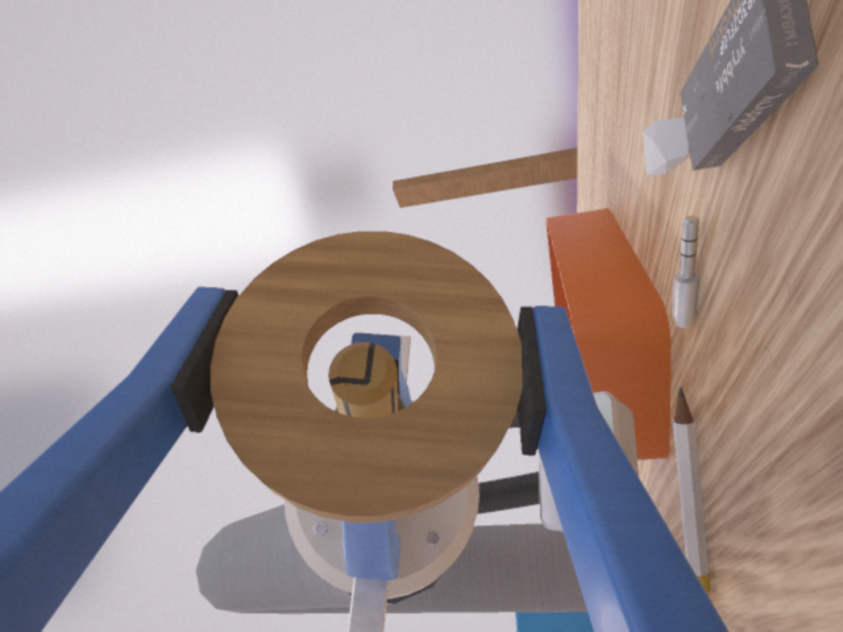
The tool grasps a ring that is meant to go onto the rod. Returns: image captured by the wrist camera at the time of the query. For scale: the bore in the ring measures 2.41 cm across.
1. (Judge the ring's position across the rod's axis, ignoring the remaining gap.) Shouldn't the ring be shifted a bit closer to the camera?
No
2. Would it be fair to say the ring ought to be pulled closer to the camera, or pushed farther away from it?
pushed
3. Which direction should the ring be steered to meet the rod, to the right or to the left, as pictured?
It should be steered to the left.
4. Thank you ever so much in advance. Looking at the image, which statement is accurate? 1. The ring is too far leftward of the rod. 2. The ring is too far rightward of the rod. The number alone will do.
2
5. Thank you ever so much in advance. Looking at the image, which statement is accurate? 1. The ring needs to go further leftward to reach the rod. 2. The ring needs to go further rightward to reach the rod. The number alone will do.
1
